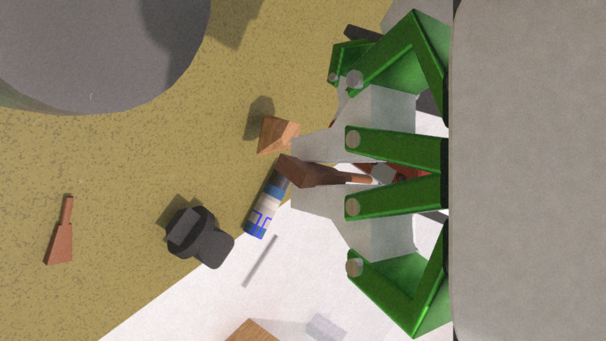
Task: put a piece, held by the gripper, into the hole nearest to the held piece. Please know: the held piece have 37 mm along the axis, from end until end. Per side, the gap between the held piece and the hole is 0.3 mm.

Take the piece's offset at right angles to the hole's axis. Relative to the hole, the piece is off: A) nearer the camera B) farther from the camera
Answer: A

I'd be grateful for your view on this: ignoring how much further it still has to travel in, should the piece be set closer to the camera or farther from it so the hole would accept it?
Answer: farther

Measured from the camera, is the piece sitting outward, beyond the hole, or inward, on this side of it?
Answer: Inward

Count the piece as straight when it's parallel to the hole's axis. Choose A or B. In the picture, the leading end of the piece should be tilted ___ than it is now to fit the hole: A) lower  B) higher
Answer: B

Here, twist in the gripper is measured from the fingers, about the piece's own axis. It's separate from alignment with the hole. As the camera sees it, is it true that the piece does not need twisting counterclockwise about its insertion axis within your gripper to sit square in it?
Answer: No

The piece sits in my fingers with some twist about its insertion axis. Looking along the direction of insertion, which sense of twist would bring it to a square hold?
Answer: Counterclockwise

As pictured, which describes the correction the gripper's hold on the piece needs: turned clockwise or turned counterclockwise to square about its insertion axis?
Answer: It needs to be turned counterclockwise.

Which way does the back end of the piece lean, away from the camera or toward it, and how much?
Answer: Toward the camera, 2 degrees.

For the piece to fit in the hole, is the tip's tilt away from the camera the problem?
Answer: Yes

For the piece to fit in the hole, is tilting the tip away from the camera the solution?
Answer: No

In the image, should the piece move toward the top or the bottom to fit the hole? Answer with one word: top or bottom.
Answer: top
